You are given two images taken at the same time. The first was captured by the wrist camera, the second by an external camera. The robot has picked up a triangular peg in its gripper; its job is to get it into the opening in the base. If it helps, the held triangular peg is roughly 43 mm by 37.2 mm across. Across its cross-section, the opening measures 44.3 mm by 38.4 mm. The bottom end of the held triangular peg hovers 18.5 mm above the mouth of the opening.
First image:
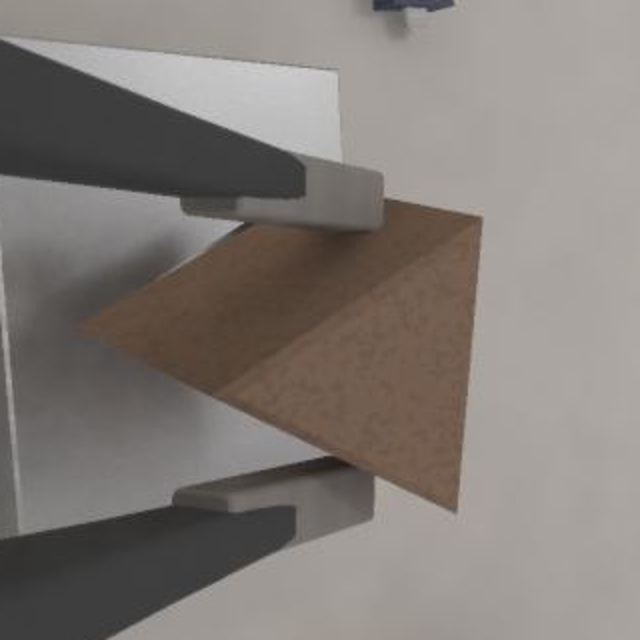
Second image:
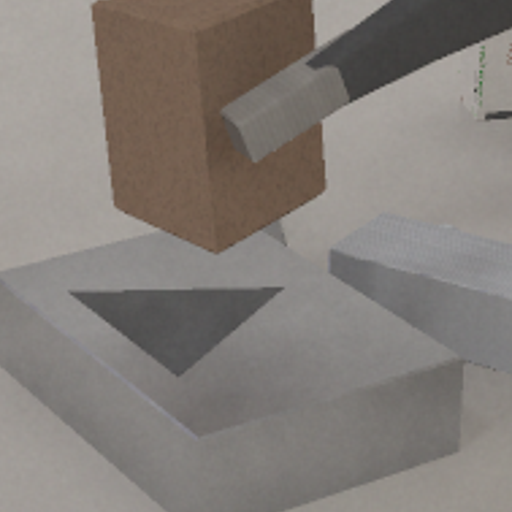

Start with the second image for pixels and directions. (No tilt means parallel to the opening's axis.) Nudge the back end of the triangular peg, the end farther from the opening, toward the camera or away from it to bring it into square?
Toward the camera
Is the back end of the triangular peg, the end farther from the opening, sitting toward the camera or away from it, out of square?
Away from it
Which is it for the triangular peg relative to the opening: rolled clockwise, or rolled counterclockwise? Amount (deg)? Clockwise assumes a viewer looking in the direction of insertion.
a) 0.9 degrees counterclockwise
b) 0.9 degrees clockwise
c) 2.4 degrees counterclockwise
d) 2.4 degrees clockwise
d
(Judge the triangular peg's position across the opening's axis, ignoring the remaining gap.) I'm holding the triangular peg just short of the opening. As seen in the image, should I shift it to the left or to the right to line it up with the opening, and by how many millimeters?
To the left, 8.6 mm
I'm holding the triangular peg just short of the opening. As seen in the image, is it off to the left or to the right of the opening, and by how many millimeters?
To the right, 8.6 mm
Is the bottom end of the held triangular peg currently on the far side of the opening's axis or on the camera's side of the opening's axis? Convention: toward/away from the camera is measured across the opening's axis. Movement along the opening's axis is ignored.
far side
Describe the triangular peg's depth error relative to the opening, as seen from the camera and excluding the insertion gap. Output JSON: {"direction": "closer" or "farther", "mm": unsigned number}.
{"direction": "farther", "mm": 4.7}
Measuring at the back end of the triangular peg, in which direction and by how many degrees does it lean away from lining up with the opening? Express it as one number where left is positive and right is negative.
+4.6°
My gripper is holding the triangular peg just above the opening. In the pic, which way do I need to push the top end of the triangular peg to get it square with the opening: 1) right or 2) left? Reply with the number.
1
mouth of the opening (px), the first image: (243, 310)
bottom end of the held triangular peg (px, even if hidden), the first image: (240, 316)
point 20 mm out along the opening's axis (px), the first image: (302, 314)
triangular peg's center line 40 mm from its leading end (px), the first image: (387, 374)
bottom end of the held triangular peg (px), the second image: (219, 220)
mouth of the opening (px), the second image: (177, 317)
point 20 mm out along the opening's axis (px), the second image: (175, 224)
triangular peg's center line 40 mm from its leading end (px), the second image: (200, 16)
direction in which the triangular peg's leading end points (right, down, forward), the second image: [0.08, 0.93, 0.37]
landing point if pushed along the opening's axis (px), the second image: (220, 306)
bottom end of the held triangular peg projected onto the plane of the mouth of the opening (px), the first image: (187, 312)
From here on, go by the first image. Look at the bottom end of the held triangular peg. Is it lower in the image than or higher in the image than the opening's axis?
lower
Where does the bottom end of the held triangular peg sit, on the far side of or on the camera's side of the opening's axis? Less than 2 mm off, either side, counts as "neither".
camera's side
